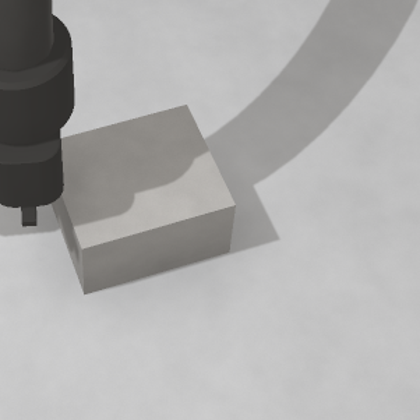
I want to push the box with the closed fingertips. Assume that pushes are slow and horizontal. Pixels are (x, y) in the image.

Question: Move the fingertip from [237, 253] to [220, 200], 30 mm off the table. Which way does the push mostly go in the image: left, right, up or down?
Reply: up

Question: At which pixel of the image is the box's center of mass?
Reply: [136, 198]

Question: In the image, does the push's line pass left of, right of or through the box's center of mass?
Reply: Right of it

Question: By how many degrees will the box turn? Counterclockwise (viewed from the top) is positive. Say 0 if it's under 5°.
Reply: 23
